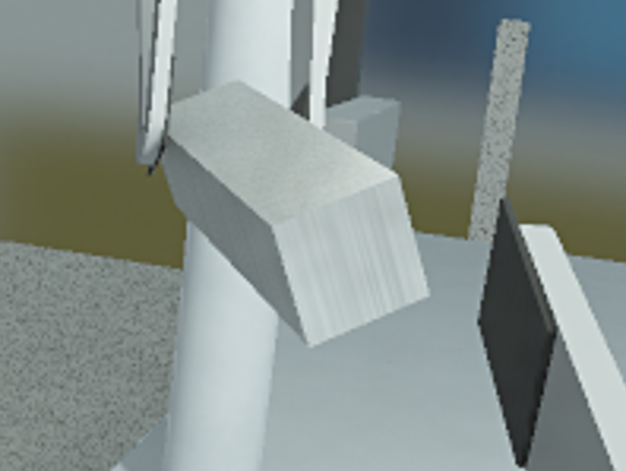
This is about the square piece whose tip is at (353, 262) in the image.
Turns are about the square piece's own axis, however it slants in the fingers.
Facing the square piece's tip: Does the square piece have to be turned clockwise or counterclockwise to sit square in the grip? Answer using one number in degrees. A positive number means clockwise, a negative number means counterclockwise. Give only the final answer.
30.1
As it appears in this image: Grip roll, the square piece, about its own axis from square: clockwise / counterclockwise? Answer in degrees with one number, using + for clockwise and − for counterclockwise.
-30.1
